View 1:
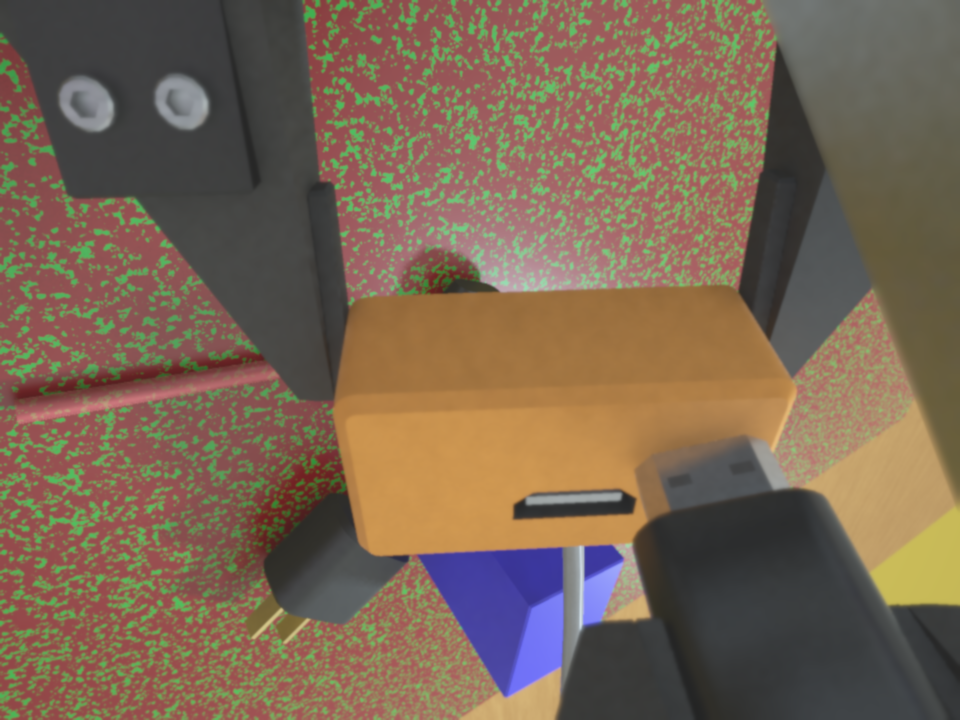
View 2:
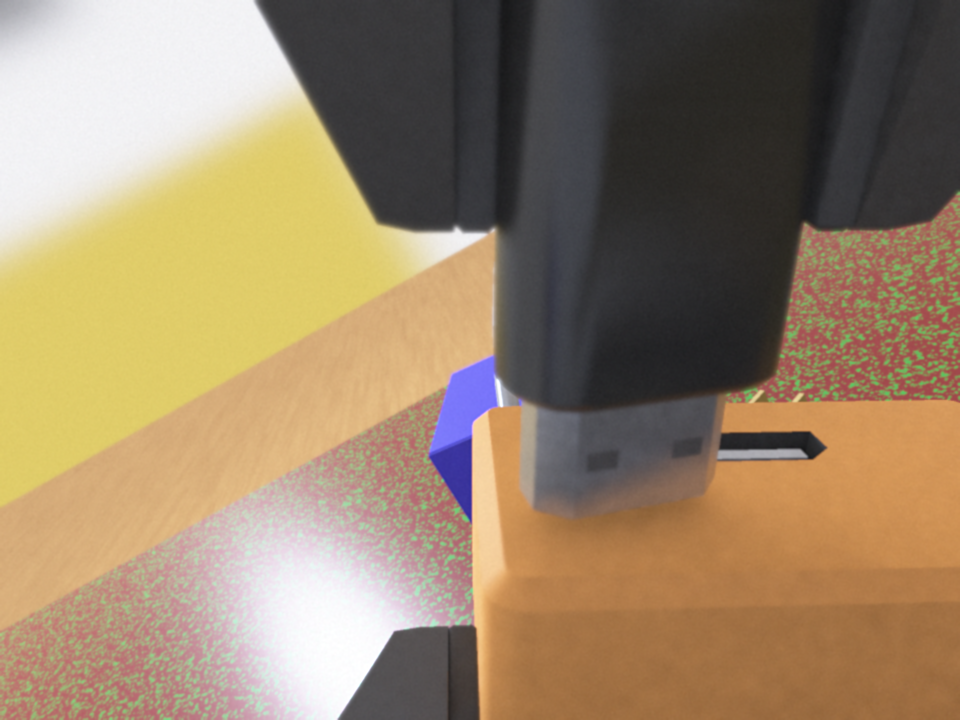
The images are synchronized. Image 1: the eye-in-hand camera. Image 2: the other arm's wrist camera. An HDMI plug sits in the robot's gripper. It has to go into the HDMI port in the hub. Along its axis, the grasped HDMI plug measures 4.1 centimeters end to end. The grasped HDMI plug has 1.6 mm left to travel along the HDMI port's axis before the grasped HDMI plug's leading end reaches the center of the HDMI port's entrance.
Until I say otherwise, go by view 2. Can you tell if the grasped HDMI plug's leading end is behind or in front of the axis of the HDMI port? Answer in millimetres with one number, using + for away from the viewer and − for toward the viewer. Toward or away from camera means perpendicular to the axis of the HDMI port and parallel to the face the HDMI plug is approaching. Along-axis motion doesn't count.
-13.1

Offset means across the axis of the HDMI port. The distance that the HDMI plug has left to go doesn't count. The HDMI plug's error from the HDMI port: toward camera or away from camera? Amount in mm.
Toward camera, 13.1 mm.

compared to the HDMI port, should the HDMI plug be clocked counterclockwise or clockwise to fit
clockwise

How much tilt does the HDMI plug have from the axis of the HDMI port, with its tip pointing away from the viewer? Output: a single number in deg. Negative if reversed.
0

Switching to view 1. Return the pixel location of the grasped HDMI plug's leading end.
[698, 456]

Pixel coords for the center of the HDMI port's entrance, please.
[575, 504]

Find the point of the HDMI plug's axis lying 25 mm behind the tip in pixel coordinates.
[795, 696]

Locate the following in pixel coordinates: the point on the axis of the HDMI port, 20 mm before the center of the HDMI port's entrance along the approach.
[609, 675]

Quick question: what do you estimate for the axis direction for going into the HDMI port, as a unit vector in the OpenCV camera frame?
[-0.05, -0.64, 0.77]

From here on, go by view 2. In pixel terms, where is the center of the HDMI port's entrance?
[740, 446]

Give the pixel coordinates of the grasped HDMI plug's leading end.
[623, 492]

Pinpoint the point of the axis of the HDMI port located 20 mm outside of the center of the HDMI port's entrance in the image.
[779, 206]

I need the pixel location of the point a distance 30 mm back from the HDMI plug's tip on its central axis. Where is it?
[668, 14]

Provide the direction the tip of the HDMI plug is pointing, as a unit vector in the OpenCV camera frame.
[0.00, 0.93, 0.37]

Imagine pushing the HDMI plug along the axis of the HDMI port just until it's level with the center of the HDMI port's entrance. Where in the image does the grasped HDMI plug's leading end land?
[622, 512]

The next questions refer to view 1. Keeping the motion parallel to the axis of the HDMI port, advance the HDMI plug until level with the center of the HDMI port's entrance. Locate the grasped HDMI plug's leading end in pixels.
[694, 445]

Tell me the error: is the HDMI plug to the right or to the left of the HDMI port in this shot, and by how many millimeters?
To the right, 14.5 millimeters

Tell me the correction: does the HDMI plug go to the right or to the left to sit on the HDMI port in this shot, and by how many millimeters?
To the left, 14.5 millimeters

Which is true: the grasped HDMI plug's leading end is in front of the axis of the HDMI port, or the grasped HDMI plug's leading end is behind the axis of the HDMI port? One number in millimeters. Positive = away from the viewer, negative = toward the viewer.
-4.9

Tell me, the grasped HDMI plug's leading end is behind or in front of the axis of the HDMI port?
in front
